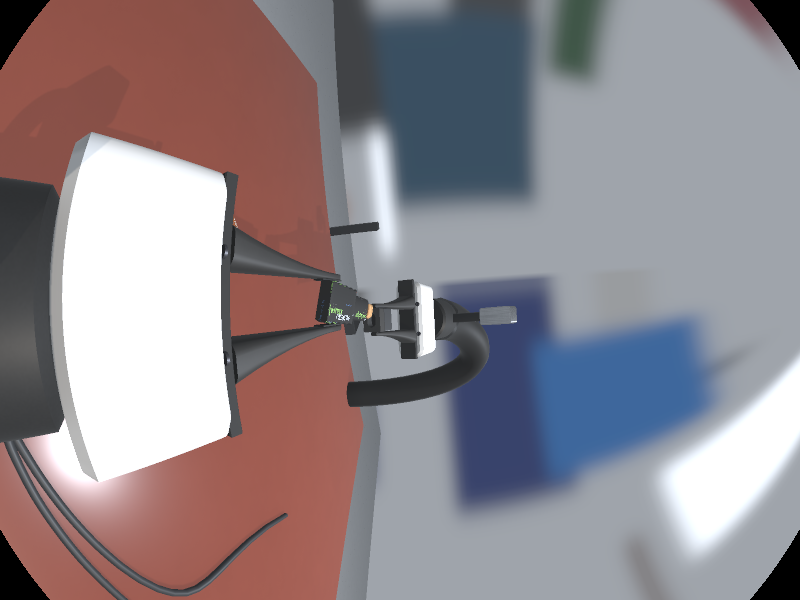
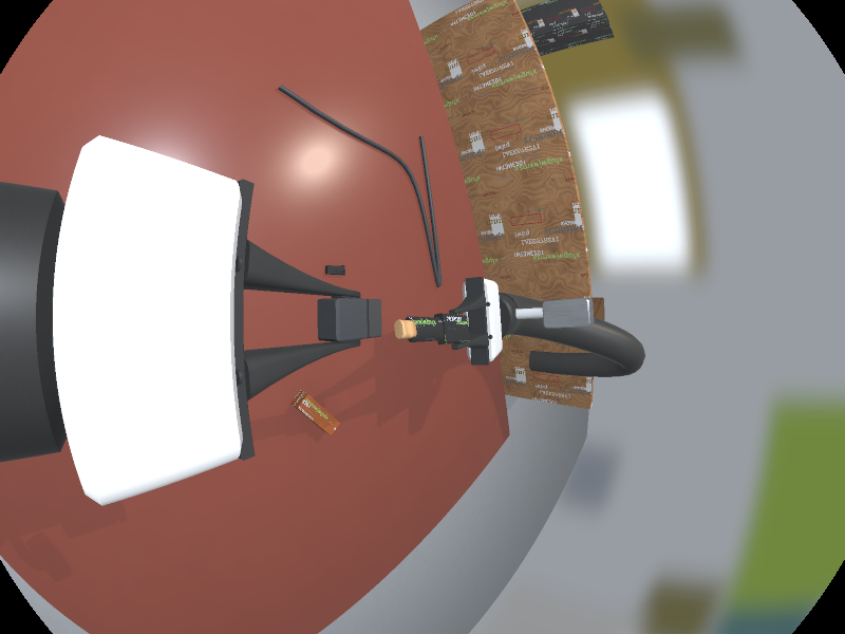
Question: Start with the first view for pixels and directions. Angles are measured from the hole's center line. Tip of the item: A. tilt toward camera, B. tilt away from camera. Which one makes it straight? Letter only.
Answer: A
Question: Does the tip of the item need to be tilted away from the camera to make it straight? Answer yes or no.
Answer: no
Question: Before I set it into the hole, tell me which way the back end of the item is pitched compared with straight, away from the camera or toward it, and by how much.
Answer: Toward the camera by 7°
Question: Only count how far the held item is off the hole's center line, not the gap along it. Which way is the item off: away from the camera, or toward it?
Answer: toward
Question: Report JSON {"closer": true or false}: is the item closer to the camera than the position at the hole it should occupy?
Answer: {"closer": true}
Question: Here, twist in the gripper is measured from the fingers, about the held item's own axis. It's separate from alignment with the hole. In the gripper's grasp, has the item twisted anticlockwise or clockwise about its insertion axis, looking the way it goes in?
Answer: Clockwise
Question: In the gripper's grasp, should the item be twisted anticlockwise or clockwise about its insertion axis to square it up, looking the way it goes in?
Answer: Anticlockwise
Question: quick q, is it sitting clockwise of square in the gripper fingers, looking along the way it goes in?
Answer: yes
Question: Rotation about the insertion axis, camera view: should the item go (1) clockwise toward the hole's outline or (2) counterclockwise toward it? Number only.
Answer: 2
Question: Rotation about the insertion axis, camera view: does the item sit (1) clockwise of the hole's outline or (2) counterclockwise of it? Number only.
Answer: 1
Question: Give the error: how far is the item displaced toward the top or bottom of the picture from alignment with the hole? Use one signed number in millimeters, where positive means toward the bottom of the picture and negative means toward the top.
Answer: -7.6 mm
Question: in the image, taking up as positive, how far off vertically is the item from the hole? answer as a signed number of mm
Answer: +7.6 mm
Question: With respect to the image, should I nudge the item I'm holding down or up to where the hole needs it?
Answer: down
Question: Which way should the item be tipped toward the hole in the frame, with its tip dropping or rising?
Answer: rising
